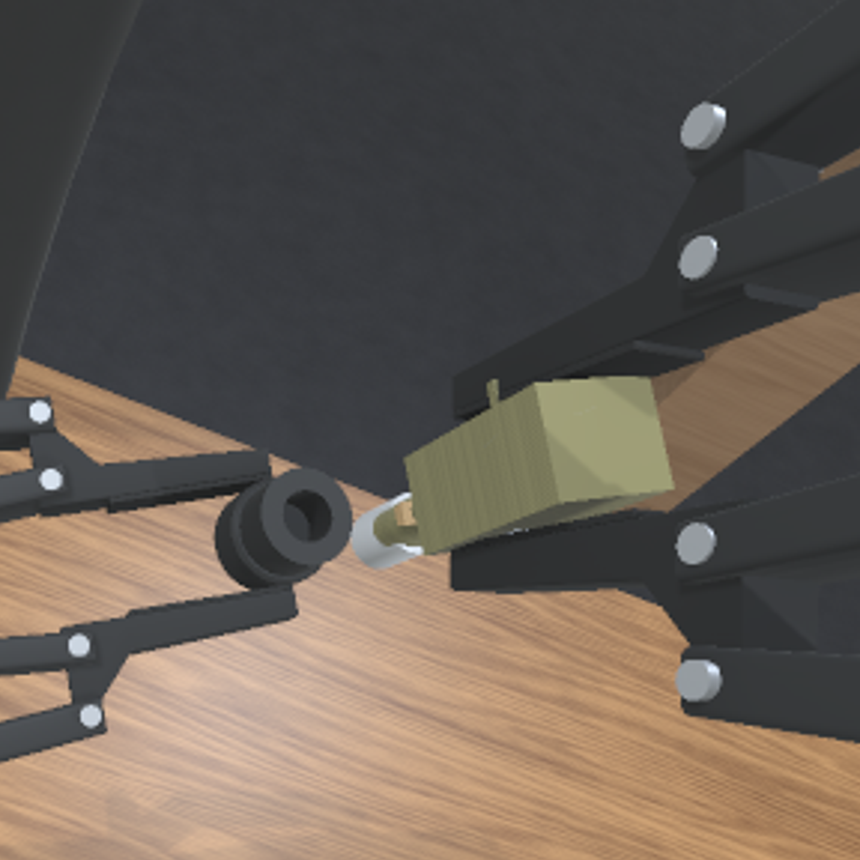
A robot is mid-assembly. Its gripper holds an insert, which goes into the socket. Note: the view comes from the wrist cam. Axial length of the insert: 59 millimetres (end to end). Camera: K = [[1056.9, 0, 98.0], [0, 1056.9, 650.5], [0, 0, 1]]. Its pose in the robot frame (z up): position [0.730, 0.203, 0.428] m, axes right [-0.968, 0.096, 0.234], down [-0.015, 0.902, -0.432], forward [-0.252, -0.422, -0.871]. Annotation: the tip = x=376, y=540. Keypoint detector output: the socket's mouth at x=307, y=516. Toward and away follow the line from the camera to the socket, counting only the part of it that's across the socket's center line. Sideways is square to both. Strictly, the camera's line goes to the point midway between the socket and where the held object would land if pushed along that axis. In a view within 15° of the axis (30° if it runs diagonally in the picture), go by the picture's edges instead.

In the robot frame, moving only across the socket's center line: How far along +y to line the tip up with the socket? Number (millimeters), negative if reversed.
-9.9

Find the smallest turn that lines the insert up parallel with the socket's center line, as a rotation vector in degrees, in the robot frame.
[0, 0, 0]

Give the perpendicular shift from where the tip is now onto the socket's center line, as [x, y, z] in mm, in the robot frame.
[2.2, -9.9, 3.3]

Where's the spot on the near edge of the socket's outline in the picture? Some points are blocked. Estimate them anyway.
x=286, y=527

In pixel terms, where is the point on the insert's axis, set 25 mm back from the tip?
x=453, y=505

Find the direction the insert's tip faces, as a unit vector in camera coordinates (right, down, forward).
[-0.25, 0.13, 0.96]

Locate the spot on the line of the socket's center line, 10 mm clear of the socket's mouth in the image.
x=330, y=503

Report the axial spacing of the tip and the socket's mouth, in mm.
23.0

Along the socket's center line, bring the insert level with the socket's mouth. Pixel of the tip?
x=319, y=566

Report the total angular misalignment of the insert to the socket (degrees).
0
